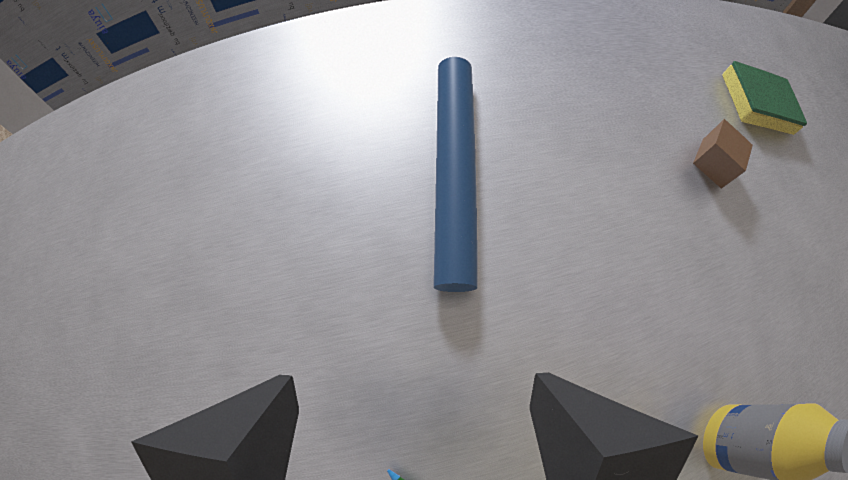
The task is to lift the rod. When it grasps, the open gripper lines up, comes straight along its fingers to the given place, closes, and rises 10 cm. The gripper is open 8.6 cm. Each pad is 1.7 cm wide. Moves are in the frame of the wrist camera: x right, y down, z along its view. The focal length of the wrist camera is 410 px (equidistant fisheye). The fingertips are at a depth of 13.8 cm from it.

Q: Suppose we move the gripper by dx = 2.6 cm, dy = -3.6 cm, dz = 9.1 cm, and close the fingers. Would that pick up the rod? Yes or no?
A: No

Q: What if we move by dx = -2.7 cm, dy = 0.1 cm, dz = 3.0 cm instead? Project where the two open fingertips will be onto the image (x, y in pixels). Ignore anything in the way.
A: (259, 366) and (453, 370)

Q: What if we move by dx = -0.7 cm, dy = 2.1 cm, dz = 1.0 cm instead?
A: (291, 429) and (506, 430)

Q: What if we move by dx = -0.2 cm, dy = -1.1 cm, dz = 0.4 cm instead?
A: (291, 359) and (525, 358)

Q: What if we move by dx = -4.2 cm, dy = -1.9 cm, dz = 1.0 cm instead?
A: (204, 330) and (416, 337)
